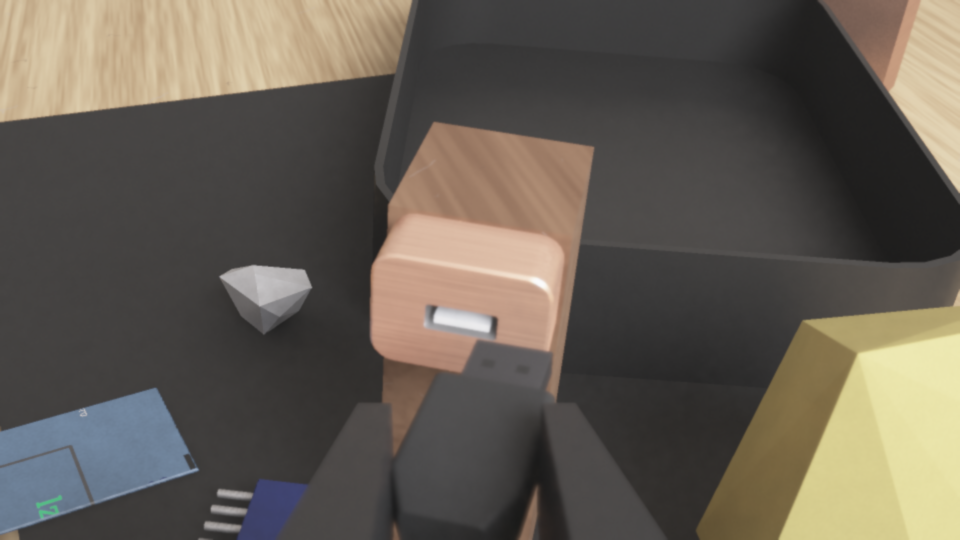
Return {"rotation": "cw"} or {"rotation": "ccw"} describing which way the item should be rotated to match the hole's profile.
{"rotation": "cw"}
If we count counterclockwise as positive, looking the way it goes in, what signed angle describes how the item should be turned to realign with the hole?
-4°
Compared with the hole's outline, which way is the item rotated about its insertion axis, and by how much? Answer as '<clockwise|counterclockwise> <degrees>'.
counterclockwise 4
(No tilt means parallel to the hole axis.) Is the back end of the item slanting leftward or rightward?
It slants leftward.
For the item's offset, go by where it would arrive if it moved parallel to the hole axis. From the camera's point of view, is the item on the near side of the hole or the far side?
The near side.
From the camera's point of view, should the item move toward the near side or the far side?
Toward the far side.
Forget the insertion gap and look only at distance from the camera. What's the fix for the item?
Move it away from the camera.
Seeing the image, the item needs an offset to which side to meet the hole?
The left
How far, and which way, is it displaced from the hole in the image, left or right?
9.9 mm right
